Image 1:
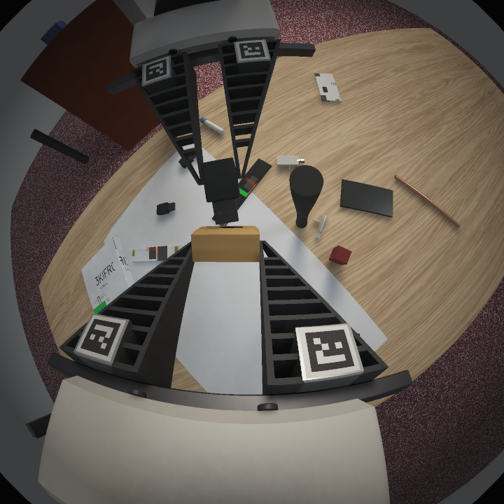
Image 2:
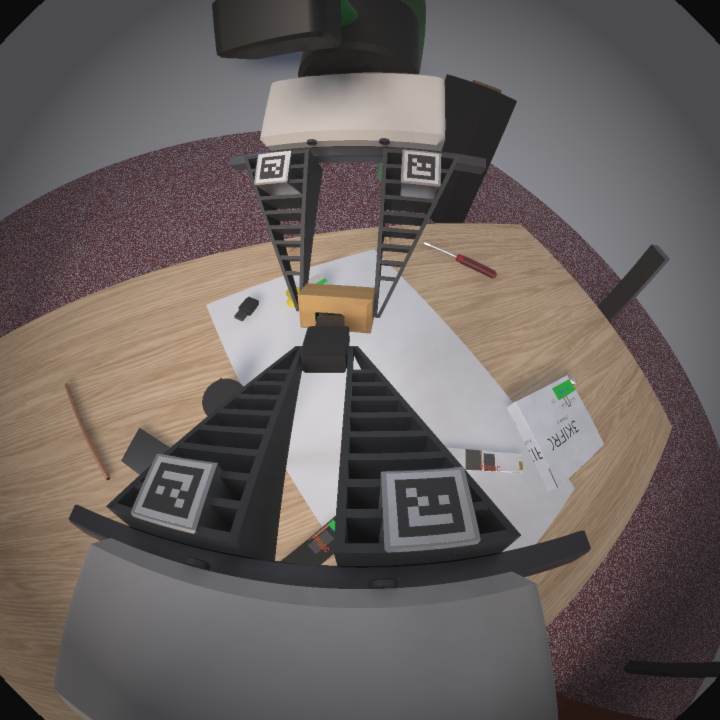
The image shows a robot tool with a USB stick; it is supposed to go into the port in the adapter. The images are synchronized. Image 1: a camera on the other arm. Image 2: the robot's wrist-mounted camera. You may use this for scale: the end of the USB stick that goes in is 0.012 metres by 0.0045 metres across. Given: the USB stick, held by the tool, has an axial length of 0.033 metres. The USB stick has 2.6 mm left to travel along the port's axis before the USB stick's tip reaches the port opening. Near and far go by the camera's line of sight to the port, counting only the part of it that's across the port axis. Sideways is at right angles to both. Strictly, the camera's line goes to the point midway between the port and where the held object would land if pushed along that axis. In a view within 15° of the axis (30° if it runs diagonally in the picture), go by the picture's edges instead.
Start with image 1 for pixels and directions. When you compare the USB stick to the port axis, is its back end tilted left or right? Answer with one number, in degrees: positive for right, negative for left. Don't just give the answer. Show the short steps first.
Leading end at (227, 222)
30 mm back along its center line: (218, 166)
If it were straight, that would be at (226, 165)
The difference has a component of 8.2 px left
At about 1.95 px/mm, that's 8.2 / 1.95 = 4.2 mm
Its back end leans asin(4.2 / 30) = 8° that way, so its leading end points right
So: -8
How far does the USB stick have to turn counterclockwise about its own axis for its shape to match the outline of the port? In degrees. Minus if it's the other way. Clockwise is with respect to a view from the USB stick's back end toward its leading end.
-1
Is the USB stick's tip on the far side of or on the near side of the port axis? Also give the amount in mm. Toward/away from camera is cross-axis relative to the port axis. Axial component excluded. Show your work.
Image 1: leading end at (227, 222), port at (230, 227)
Image 2: leading end at (331, 319), port at (328, 318)
Let g be the gap along the axis, d the offset away from image 1's camera, and s the offset to the right in image 1
s ≈ -1.8 mm
In image 1 it looks 2.5 mm out along the axis: 0.99 g + 0.14 d = 2.5
In image 2 it looks 0.2 mm out along the axis: 0.52 g + 0.73 d + 0.44 s = 0.2
Solving: g = 2.6 mm, d = -0.5 mm
So: 0.5 mm to the near side
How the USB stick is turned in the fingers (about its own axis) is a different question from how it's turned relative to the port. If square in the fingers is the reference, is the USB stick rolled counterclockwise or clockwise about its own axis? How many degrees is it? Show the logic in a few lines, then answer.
Across its leading end, its midline runs from (216, 224) to (238, 220)
Square in the fingers, that would run from (216, 224) to (238, 220)
So it's rolled about 0°
So: 0°
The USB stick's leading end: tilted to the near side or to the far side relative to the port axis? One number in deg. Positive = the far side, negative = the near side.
-1
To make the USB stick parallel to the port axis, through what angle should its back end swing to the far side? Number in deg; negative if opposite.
-1
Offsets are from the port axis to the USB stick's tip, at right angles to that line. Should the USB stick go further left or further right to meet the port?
right
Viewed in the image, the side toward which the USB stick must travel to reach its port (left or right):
Right
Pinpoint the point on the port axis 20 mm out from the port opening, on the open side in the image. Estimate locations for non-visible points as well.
(230, 189)
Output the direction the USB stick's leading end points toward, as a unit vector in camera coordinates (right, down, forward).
[0.14, 0.96, 0.25]
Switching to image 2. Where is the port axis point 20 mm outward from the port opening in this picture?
(317, 341)
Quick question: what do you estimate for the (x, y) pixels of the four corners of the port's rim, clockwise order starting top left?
(315, 312), (342, 314), (342, 324), (315, 321)
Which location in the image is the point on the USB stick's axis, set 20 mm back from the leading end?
(326, 344)
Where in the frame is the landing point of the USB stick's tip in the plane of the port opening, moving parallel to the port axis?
(332, 317)
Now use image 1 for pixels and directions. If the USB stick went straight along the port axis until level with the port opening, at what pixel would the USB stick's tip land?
(227, 227)
